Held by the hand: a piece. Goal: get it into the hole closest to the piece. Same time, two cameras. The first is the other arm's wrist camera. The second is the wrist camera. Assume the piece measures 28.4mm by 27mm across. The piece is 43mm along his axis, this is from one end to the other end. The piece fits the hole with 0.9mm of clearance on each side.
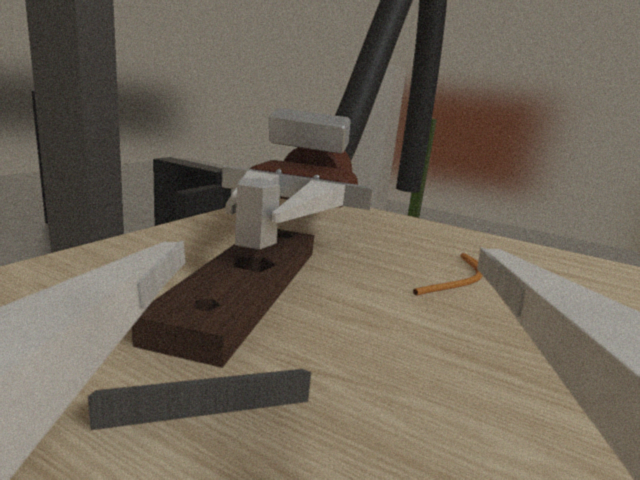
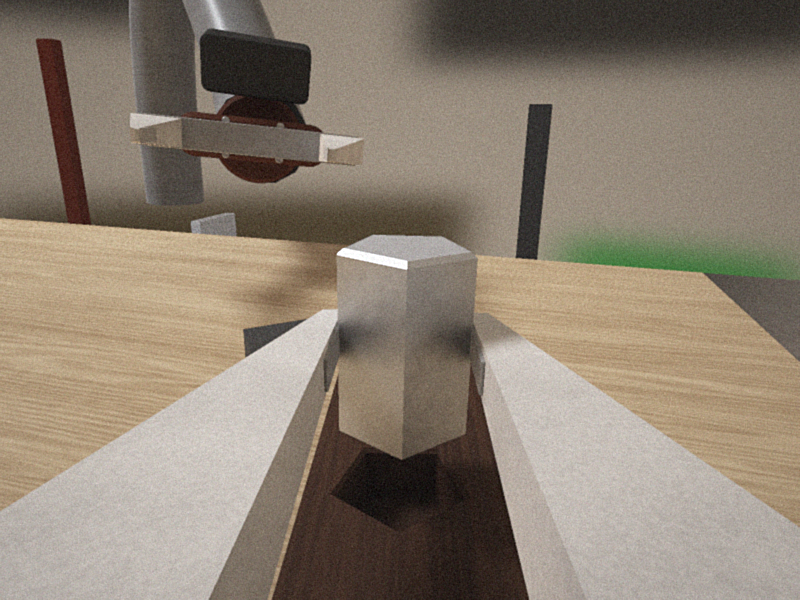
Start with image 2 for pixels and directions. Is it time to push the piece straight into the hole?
No. Move the piece 1 mm toward the viewer. Then guide it straight in.
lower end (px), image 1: (254, 243)
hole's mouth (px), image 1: (253, 262)
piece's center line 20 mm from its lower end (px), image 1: (255, 215)
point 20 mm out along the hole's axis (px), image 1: (255, 235)
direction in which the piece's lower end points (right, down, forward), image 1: [-0.10, 0.95, 0.31]
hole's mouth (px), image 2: (401, 481)
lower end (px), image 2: (402, 425)
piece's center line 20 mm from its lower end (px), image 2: (404, 346)
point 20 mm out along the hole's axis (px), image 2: (402, 407)
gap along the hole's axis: 15 mm
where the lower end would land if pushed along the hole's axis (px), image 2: (401, 478)
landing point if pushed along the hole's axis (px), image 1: (253, 263)
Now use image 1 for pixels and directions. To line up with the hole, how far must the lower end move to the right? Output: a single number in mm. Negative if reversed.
0
